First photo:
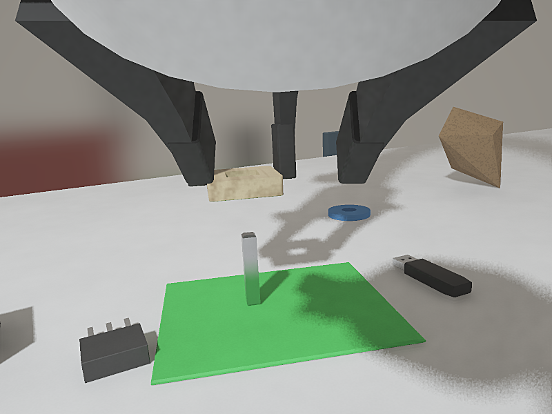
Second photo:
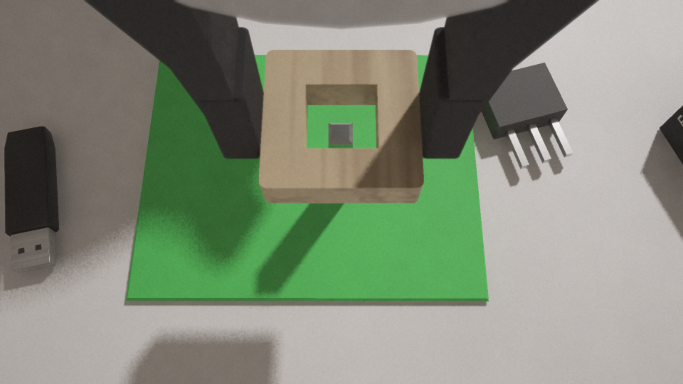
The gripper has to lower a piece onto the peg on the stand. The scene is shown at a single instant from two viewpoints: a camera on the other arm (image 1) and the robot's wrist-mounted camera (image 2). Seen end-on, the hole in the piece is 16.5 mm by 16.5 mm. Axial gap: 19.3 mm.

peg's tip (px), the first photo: [248, 233]
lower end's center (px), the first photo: [243, 191]
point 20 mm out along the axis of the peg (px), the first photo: [245, 194]
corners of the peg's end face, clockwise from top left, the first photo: [243, 232], [252, 231], [254, 234], [244, 235]
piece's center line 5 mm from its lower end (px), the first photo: [242, 181]
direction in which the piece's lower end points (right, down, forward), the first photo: [0.05, 0.97, 0.25]
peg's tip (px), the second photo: [340, 132]
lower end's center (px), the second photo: [341, 135]
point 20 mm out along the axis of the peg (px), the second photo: [340, 93]
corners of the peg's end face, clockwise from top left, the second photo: [332, 124], [349, 124], [349, 139], [331, 139]
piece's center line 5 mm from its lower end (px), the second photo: [341, 124]
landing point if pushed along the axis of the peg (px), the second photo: [341, 168]
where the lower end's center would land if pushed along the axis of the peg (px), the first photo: [245, 227]
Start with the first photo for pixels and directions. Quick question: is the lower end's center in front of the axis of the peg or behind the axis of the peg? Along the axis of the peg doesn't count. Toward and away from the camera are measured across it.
behind
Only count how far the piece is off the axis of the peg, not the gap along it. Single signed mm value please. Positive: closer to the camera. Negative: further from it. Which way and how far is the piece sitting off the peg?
-11
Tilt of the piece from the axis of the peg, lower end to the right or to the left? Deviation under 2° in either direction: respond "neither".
neither
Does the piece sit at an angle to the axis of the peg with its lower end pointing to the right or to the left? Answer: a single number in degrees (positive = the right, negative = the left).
0
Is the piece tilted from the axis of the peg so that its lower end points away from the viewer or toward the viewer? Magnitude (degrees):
0°
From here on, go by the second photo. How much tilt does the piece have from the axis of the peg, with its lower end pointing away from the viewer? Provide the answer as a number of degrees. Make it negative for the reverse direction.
0
